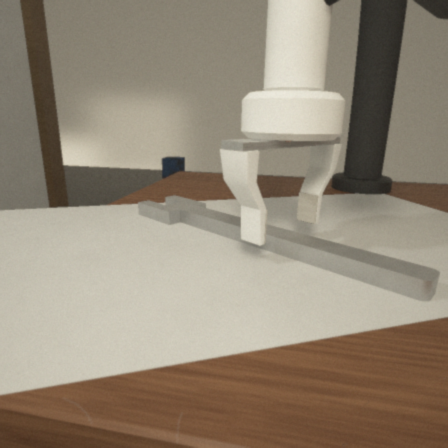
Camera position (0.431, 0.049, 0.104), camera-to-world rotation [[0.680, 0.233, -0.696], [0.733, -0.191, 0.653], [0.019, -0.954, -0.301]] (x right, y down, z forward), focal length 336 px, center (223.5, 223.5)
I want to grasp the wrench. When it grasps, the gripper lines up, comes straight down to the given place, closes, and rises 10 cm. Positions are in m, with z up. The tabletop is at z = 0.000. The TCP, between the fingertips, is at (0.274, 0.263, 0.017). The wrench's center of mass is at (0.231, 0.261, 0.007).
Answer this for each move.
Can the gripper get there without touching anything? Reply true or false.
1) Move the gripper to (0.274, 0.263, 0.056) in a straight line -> true
